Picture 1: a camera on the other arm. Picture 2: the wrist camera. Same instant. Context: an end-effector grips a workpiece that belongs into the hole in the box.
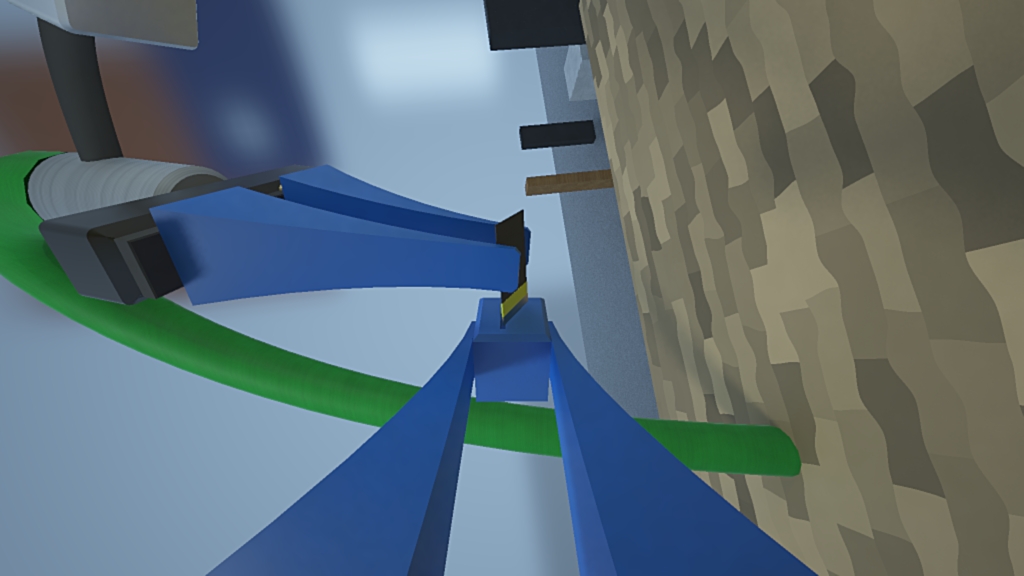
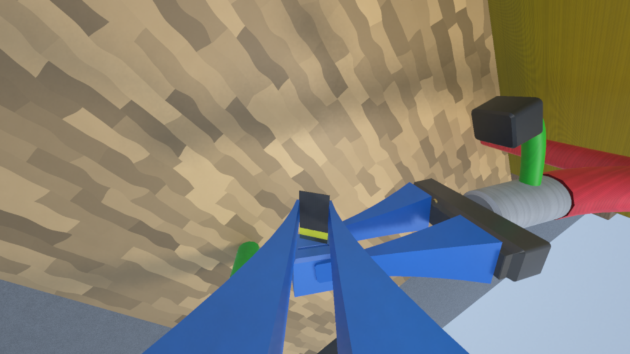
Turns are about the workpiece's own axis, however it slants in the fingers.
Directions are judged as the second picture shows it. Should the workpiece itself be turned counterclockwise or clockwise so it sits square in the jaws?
counterclockwise
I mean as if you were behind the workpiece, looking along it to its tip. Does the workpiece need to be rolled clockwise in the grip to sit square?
no
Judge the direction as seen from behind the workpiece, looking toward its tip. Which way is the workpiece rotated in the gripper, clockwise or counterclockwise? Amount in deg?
16° clockwise
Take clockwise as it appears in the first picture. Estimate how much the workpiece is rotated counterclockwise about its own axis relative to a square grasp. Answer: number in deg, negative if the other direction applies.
-16
